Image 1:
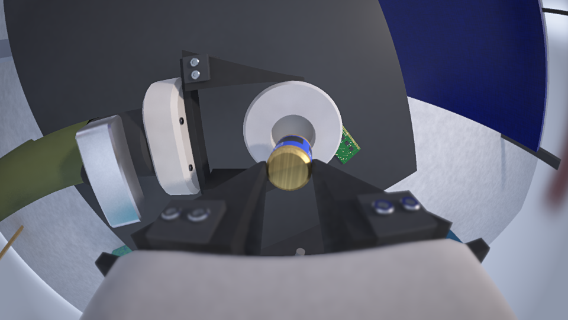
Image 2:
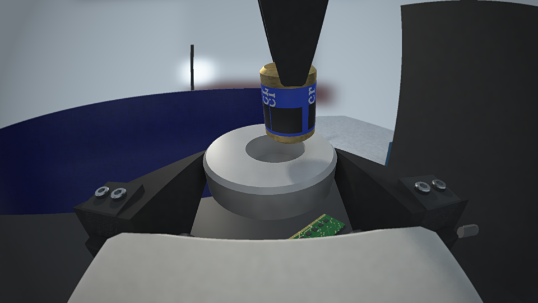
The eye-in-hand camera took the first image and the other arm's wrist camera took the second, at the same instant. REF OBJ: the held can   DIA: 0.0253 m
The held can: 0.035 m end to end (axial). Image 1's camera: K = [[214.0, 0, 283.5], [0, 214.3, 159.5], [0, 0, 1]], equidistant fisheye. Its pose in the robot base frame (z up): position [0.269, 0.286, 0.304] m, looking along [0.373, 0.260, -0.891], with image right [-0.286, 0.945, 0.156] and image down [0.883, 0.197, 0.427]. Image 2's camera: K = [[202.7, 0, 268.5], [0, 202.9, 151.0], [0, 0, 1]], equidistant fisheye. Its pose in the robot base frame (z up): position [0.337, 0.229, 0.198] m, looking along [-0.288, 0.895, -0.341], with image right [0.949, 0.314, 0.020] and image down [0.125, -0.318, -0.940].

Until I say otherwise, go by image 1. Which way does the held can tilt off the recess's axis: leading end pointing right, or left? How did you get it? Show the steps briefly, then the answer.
Leading end at (293, 151)
30 mm back along its center line: (289, 168)
If it were straight, that would be at (295, 170)
The difference has a component of 6.2 px left
At about 1.8 px/mm, that's 6.2 / 1.8 = 3.4 mm
Its back end leans asin(3.4 / 30) = 7° that way, so its leading end points right
Answer: Right
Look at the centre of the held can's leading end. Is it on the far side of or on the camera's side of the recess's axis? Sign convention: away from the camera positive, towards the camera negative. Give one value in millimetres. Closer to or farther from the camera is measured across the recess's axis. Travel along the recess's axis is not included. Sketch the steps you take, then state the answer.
Image 1: leading end at (293, 151), recess at (293, 137)
Image 2: leading end at (290, 132), recess at (275, 146)
Let g be the gap along the axis, d the offset away from image 1's camera, and s the offset to the right in image 1
s ≈ -0.8 mm
In image 1 it looks 9.8 mm out along the axis: 0.29 g + 0.96 d + 0.01 s = 9.8
In image 2 it looks 7.2 mm out along the axis: 0.88 g + 0.05 d + 0.46 s = 7.2
Solving: g = 8.2 mm, d = 7.8 mm
Answer: 7.8
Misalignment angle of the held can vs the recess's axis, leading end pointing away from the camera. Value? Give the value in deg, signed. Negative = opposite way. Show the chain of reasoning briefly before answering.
Leading end at (293, 151)
30 mm back along its center line: (289, 168)
If it were straight, that would be at (295, 170)
The difference has a component of 2.8 px towards the camera
At about 1.63 px/mm, that's 2.8 / 1.63 = 1.7 mm
Its back end leans asin(1.7 / 30) = 3° that way, so its leading end points away from the camera
Answer: 3
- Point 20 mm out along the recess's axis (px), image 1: (294, 146)
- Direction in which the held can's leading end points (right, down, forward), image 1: [0.13, -0.35, 0.93]
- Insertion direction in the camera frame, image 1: [0.01, -0.39, 0.92]
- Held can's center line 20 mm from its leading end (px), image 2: (289, 95)
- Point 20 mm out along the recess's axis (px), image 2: (274, 110)
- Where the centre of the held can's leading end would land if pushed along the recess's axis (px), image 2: (290, 146)
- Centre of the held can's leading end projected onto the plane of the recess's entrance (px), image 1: (293, 147)
